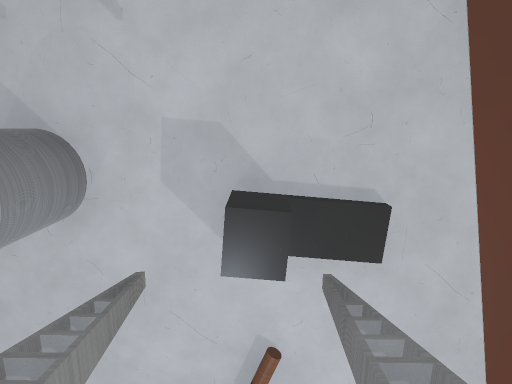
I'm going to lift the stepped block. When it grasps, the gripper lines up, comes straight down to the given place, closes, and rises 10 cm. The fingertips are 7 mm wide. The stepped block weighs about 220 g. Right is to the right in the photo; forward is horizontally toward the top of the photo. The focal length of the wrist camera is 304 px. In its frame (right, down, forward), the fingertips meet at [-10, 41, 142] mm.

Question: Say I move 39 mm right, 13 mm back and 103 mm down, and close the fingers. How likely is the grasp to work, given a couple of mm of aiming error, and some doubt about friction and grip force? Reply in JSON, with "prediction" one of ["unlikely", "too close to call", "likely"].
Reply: {"prediction": "unlikely"}

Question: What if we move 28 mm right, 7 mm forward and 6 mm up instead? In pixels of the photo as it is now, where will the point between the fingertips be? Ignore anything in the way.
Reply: [295, 273]

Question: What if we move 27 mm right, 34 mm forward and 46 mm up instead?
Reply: [310, 251]

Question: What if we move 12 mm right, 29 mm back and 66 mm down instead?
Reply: [258, 271]

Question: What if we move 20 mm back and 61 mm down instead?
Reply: [241, 262]

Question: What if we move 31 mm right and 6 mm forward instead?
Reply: [299, 269]

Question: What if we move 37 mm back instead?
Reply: [235, 350]

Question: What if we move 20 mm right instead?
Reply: [276, 280]

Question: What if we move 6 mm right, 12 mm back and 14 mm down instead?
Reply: [247, 287]
